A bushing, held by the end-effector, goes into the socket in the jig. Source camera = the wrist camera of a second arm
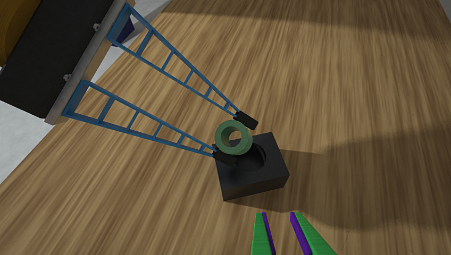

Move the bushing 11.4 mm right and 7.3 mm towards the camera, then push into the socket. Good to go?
Not yet. Tilt the bushing's back end 9.8° right and 27.3° away from the camera, pivoting on its lower end. Then make that move, and slide it straight in.
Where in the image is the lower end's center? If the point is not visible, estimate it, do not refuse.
[237, 139]
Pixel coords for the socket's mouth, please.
[249, 156]
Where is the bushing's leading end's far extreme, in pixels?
[237, 125]
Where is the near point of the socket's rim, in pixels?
[248, 171]
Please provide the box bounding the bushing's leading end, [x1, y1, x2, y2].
[223, 125, 252, 154]
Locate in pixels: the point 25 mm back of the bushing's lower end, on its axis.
[231, 136]
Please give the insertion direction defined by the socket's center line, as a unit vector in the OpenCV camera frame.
[0.04, 0.58, 0.82]
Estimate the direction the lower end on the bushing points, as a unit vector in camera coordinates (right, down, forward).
[0.25, 0.15, 0.96]
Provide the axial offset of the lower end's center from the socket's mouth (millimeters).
15.5 mm
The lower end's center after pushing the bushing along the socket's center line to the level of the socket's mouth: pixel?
[237, 148]
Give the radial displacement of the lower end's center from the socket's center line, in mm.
13.6 mm
